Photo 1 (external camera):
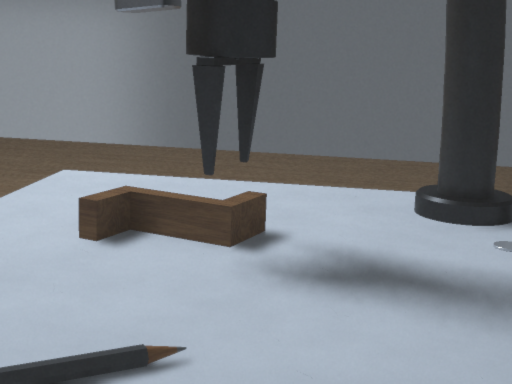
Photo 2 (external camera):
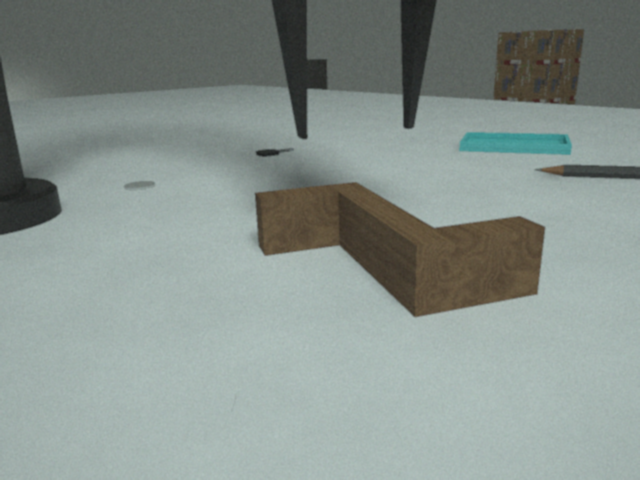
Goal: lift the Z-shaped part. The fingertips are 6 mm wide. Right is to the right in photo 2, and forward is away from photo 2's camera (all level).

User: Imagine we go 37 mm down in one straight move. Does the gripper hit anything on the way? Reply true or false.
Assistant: true
